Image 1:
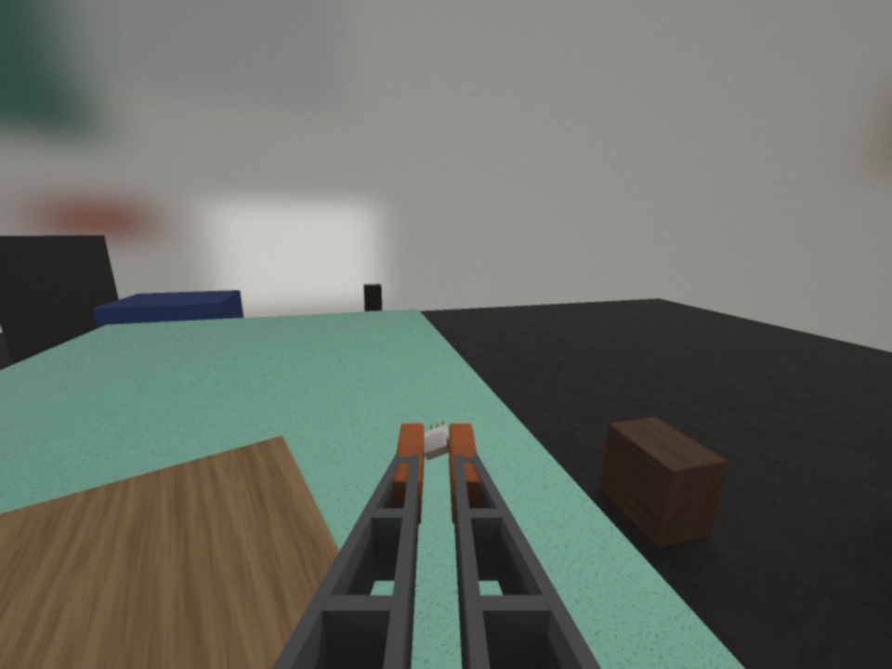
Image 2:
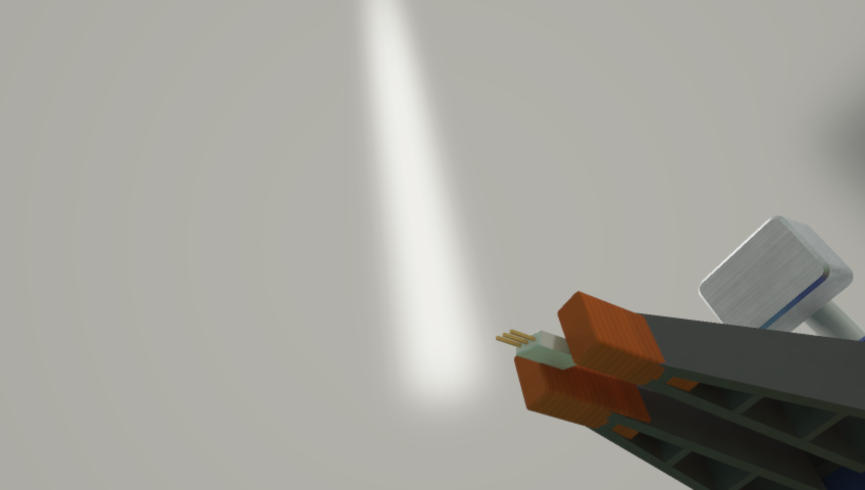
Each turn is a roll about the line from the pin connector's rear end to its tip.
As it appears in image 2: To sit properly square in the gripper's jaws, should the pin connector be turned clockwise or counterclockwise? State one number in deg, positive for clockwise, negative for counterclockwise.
-23

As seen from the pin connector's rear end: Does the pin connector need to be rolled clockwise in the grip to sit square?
Yes

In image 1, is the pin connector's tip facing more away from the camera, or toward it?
Away

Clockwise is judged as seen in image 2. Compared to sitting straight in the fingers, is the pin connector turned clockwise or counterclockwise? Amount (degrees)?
Clockwise, 23 deg

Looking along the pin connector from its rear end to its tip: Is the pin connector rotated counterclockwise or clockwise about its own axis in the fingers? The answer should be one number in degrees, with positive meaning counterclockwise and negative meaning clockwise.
23
